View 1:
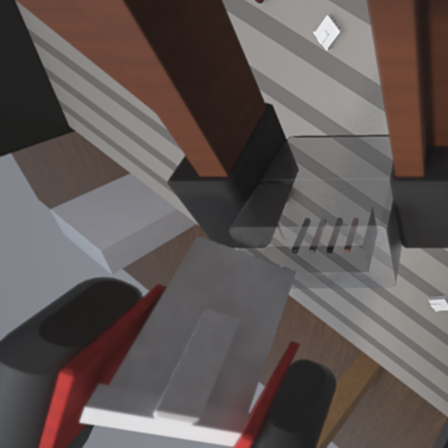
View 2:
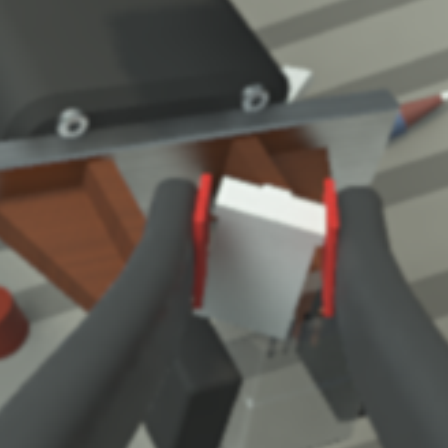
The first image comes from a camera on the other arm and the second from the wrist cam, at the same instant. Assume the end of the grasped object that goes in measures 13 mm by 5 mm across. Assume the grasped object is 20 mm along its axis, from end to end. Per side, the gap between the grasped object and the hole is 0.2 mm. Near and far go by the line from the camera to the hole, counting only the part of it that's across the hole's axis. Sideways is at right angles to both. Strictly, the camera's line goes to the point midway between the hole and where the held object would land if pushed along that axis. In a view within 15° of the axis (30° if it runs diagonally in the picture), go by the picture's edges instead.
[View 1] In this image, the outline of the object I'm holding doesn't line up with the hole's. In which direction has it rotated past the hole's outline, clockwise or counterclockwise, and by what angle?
Clockwise, 39°.

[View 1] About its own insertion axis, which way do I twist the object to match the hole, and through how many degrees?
Counterclockwise, through 39 degrees.

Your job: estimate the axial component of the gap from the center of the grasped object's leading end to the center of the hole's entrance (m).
0.0007 m

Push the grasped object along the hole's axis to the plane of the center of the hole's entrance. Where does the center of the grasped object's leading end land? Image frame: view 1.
(246, 257)

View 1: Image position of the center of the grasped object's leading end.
(244, 261)

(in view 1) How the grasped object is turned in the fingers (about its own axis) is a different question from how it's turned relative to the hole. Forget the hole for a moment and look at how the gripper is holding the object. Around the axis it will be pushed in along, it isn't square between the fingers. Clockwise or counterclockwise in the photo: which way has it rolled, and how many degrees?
clockwise, 8 degrees

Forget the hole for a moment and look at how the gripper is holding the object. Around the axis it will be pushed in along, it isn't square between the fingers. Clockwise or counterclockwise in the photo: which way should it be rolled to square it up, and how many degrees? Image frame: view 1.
counterclockwise, 8 degrees

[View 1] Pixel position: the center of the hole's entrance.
(317, 259)

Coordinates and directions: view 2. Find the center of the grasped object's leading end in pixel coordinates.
(241, 315)

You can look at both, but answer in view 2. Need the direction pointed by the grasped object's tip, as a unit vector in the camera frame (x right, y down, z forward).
[-0.18, 0.80, 0.56]

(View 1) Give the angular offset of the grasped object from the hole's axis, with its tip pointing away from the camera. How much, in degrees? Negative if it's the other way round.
-5

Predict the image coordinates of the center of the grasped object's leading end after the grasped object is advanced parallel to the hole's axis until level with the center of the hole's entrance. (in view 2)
(240, 319)

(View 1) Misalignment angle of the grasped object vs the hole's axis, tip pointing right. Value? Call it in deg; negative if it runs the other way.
-3

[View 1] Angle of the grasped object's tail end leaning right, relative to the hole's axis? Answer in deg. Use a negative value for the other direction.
3

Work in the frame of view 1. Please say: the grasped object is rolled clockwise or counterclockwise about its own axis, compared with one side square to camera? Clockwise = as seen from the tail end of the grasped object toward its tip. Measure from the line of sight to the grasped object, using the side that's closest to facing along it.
Clockwise

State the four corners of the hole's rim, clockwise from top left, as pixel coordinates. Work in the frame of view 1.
(263, 246), (362, 245), (368, 271), (275, 272)

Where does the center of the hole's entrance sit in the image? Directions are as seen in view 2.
(302, 307)

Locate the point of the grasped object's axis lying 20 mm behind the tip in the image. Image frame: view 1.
(169, 424)

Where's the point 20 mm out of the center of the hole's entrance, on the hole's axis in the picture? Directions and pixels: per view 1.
(261, 411)

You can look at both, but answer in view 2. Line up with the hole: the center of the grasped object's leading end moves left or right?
Right
